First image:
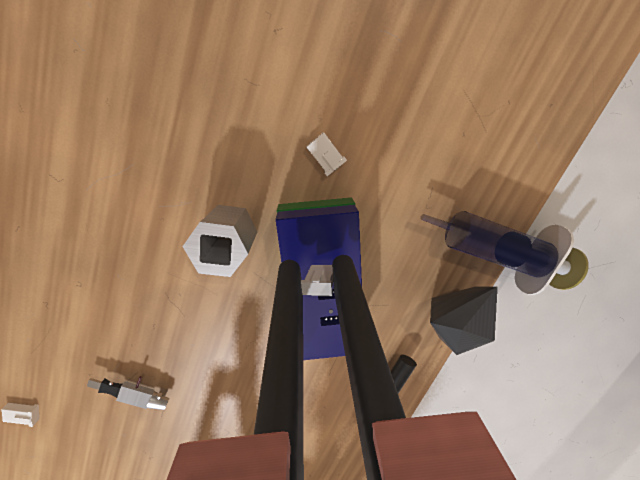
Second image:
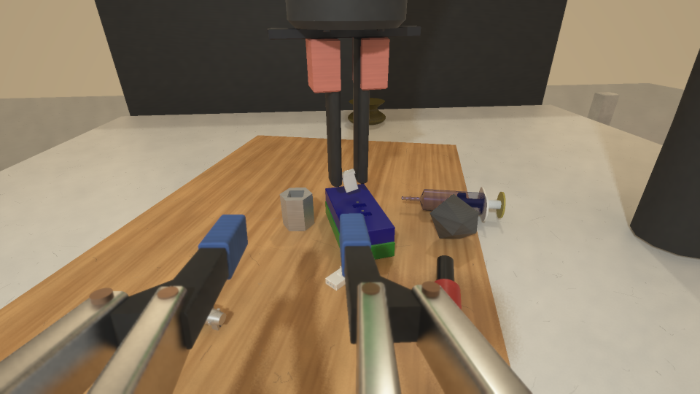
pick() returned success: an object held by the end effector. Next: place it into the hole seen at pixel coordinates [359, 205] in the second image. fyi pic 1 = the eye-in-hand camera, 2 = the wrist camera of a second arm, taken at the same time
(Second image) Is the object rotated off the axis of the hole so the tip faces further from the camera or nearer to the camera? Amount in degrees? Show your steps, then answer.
Tip at [351, 189]
10 mm back along its center line: [348, 179]
If it were straight, that would be at [351, 178]
The difference has a component of 0.3 px nearer to the camera
At about 0.5 px/mm, that's 0.3 / 0.5 = 0.6 mm
Its rear end leans asin(0.6 / 10) = 3° that way, so its tip points further from the camera
Answer: 3° further

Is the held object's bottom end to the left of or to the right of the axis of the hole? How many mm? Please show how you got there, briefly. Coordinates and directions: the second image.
Tip at [351, 189], hole at [359, 205]
Gap along the axis ≈ 6.7 mm
Pushed straight in, it lands at [351, 196]
Its miss has a component of 7.5 px to the left
Scale that way ≈ 1.22 px/mm
Offset = 7.5 / 1.22 = 6.1 mm
Answer: 6.1 mm left

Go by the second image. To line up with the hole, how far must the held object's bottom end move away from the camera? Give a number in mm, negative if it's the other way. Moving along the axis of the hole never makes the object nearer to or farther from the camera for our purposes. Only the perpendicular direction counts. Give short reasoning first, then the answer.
The second image: tip at [351, 189], hole at [359, 205]
The first image: tip at [323, 269], hole at [329, 294]
Let g be the gap along the axis, d the offset away from the second image's camera, and s the offset to the right in the second image
s ≈ -6.1 mm
In the second image it looks 13.1 mm out along the axis: 0.88 g + 0.48 d + 0.01 s = 13.1
In the first image it looks -10.7 mm out along the axis: 0.51 g - 0.82 d + 0.27 s = -10.7
Solving: g = 6.7 mm, d = 15.2 mm
Answer: -15.2

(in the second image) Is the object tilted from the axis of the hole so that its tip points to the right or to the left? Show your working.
Tip at [351, 189]
10 mm back along its center line: [348, 179]
If it were straight, that would be at [351, 178]
The difference has a component of 2.8 px to the left
At about 1.22 px/mm, that's 2.8 / 1.22 = 2.3 mm
Its rear end leans asin(2.3 / 10) = 13° that way, so its tip points to the right
Answer: right

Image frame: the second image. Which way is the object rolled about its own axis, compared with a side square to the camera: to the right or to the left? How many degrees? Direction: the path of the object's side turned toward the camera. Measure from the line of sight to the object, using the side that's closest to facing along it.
Unclear from this view: somewhere between 2° right and 39° right. I'd look again from closer, or from another side.

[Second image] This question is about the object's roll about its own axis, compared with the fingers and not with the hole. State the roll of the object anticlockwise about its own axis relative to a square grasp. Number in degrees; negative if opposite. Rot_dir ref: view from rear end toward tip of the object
0

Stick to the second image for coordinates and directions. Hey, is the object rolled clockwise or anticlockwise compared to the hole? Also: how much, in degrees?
0°
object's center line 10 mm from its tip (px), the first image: [319, 280]
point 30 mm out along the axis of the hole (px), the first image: [335, 334]
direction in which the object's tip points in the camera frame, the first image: [0.17, -0.35, 0.92]
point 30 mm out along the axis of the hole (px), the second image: [359, 170]
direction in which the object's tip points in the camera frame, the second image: [0.24, 0.84, 0.49]
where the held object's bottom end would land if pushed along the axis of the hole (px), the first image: [322, 263]

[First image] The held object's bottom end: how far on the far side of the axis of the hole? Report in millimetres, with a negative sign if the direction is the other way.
-16.4

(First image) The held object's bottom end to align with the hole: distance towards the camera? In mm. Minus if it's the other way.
-16.4
